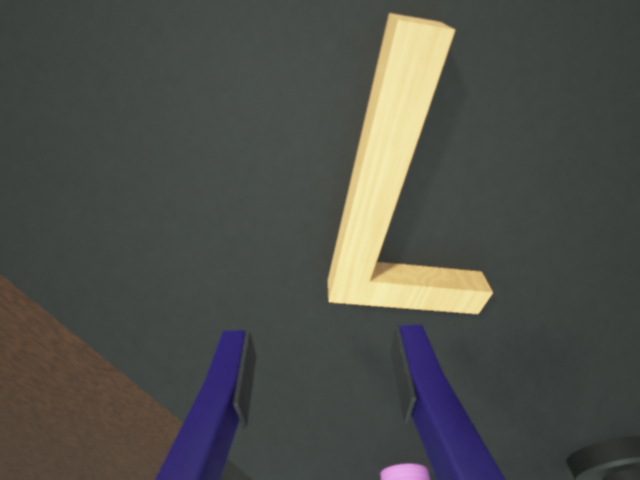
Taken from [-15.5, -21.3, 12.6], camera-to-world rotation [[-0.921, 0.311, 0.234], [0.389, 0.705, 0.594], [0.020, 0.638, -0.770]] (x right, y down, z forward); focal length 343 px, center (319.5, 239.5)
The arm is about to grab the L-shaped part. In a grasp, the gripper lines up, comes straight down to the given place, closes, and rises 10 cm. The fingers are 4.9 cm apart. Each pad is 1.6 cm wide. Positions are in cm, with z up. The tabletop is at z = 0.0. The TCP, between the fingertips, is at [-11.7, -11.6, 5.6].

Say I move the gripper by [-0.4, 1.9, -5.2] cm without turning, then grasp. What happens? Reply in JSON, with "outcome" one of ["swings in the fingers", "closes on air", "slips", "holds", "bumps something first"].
{"outcome": "bumps something first"}

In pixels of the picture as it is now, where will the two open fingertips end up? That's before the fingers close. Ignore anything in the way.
[293, 271] and [391, 268]

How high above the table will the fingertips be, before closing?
0.4 cm
